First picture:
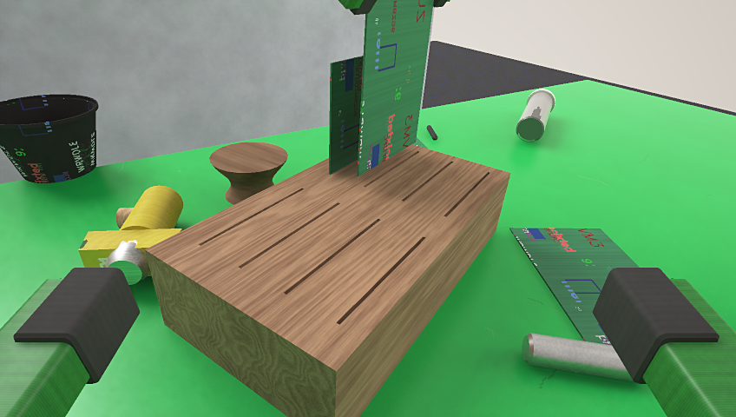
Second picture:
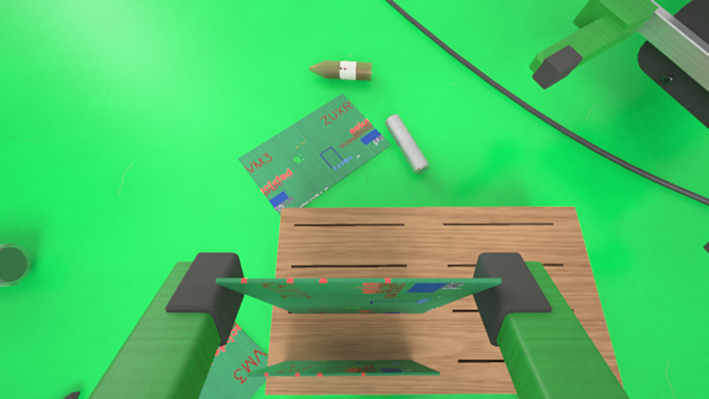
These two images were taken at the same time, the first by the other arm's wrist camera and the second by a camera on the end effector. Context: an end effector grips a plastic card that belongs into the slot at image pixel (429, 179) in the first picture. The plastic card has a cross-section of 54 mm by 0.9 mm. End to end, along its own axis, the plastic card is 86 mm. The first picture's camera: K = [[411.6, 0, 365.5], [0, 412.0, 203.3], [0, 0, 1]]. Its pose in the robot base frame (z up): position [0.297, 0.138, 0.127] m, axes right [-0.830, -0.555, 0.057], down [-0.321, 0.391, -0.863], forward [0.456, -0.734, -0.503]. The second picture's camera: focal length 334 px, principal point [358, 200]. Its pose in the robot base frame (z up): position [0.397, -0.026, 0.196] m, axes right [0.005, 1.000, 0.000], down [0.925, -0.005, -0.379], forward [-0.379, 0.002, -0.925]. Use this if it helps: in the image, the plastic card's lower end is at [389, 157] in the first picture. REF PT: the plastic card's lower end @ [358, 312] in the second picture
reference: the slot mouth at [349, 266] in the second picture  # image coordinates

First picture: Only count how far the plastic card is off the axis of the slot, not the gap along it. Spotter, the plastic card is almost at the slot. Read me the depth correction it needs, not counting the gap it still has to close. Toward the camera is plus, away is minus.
+5.3 mm
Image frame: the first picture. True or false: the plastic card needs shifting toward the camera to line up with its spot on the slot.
True
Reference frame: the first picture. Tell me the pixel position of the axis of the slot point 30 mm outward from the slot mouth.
[439, 119]
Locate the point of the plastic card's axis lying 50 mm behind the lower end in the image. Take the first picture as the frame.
[399, 51]
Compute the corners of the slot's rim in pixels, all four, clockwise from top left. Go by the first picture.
[402, 199], [450, 161], [452, 162], [404, 200]
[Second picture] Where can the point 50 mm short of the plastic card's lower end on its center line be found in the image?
[358, 300]
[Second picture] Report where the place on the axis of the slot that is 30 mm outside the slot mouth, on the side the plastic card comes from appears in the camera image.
[347, 250]
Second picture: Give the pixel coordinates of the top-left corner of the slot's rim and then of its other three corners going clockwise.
[293, 265], [404, 264], [405, 267], [293, 267]
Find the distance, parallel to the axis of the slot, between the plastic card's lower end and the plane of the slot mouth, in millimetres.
6.6 mm
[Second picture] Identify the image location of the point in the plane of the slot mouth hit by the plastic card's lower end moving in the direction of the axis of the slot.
[358, 313]
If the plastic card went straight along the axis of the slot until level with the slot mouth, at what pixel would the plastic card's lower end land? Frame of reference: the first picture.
[388, 169]
